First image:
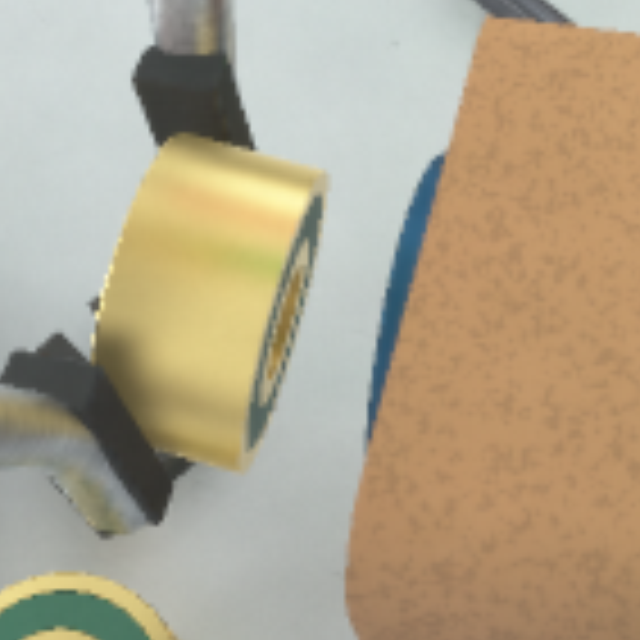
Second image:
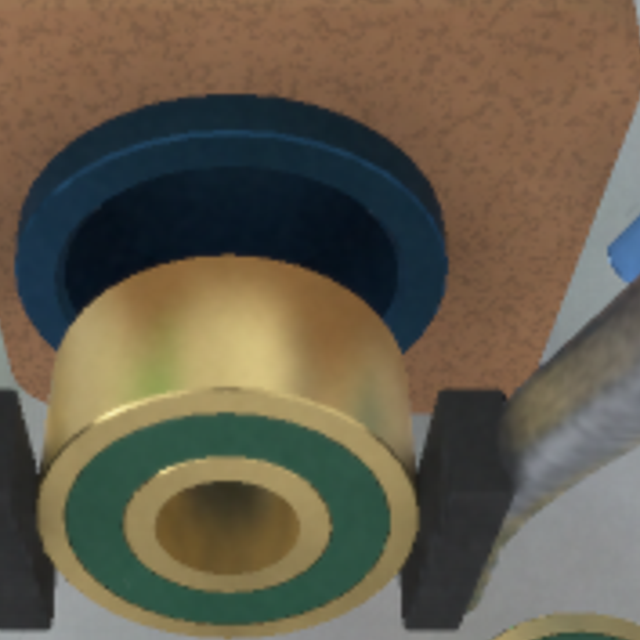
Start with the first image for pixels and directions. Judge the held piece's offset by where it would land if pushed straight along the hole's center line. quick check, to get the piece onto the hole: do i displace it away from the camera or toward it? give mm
away from the camera, 2.8 mm

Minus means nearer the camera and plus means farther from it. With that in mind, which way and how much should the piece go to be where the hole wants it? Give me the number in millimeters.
+2.8 mm

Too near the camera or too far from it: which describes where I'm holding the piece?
Too near the camera.

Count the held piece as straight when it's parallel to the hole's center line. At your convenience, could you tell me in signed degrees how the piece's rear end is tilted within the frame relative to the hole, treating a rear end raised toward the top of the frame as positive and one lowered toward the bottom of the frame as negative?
+7°

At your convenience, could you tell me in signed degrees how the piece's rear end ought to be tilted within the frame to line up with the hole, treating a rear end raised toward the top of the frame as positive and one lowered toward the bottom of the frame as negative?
-7°

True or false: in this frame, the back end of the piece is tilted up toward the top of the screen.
True

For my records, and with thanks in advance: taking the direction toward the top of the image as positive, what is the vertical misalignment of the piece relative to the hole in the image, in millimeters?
+1.8 mm

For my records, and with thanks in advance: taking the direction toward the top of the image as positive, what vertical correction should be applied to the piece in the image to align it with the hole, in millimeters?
-1.8 mm

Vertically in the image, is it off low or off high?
High

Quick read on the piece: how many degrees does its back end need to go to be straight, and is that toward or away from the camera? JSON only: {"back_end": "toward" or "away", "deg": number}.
{"back_end": "away", "deg": 11}

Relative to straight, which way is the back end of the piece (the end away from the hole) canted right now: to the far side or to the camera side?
Camera side
